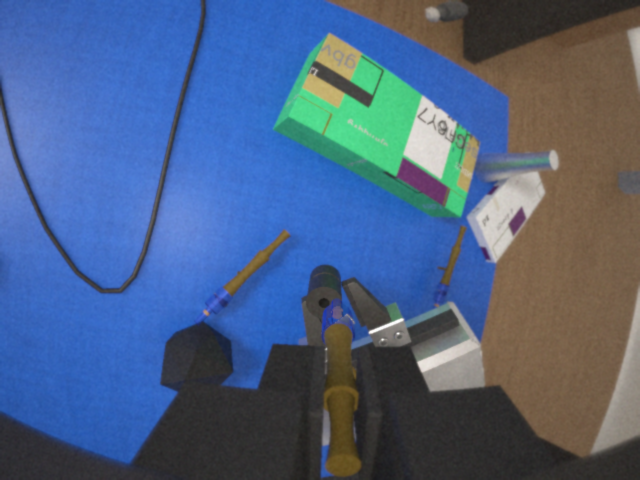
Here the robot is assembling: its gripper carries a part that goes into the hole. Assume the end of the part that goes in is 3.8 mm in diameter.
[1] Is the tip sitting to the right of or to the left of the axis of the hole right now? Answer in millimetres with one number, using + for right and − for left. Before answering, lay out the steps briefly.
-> Tip at (336, 303), hole at (324, 303)
Gap along the axis ≈ 10.0 mm
Pushed straight in, it lands at (336, 290)
Its miss has a component of 12.3 px right
Scale that way ≈ 2.61 px/mm
Offset = 12.3 / 2.61 = 4.7 mm
Answer: 4.7
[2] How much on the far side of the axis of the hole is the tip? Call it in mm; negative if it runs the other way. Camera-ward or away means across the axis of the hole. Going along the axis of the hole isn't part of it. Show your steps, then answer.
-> Tip at (336, 303), hole at (324, 303)
Gap along the axis ≈ 10.0 mm
Pushed straight in, it lands at (336, 290)
Its miss has a component of 12.4 px to the near side
Scale that way ≈ 2.32 px/mm
Offset = 12.4 / 2.32 = 5.3 mm
Answer: -5.3
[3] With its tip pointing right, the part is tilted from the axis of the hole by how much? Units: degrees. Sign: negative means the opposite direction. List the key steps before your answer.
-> Tip at (336, 303)
50 mm back along its center line: (340, 385)
If it were straight, that would be at (338, 402)
The difference has a component of 1.1 px right
At about 4.46 px/mm, that's 1.1 / 4.46 = 0.2 mm
Its tail end leans asin(0.2 / 50) = 0° that way
Answer: 0
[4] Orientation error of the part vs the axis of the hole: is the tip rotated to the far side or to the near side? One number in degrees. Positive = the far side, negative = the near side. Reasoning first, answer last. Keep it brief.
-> If it were straight, the part would be seen about 28° from end-on
It's seen about 22° from end-on
Its tail end leans 28 - 22 = 6° to the near side, so its tip points to the far side
Answer: 6
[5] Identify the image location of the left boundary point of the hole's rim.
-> (318, 303)
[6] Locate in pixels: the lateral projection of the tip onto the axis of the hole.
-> (323, 315)
